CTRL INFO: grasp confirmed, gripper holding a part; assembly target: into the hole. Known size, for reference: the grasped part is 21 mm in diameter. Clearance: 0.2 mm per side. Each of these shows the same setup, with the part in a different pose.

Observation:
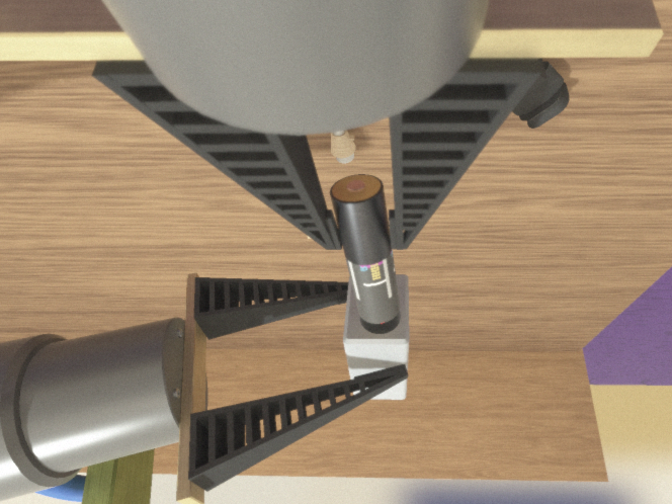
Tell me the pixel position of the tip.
(379, 307)
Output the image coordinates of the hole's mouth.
(380, 316)

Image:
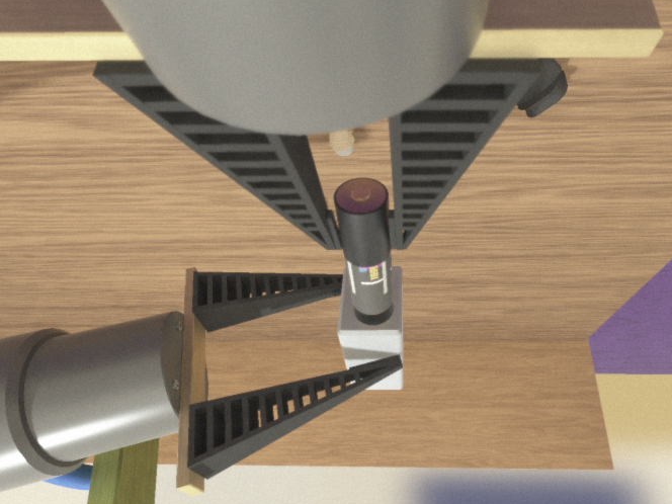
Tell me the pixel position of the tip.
(372, 297)
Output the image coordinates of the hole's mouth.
(373, 307)

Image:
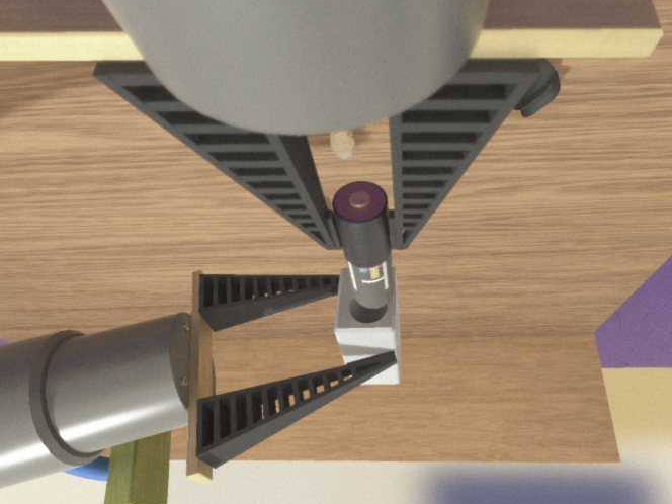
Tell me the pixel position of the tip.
(374, 290)
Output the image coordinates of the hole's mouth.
(368, 306)

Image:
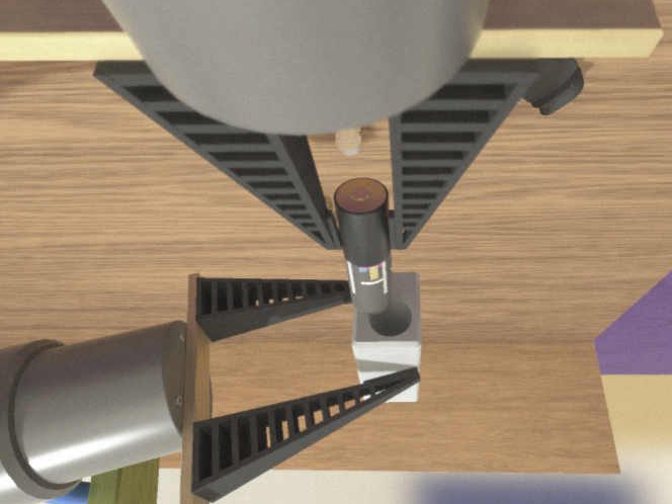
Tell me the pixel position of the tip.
(372, 297)
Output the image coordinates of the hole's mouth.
(390, 317)

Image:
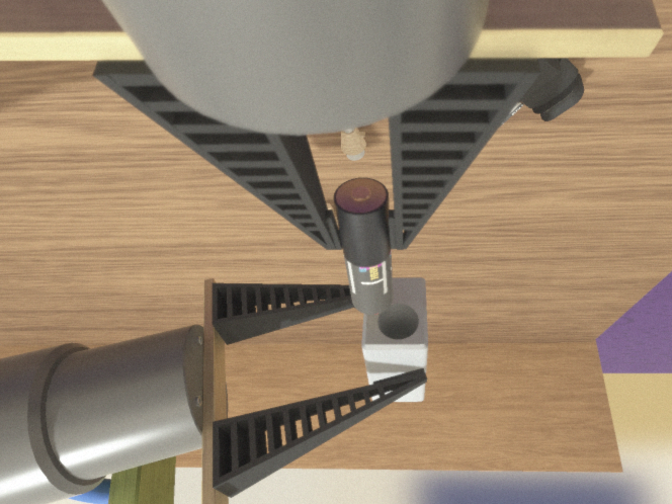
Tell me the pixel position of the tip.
(372, 297)
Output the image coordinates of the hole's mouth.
(398, 321)
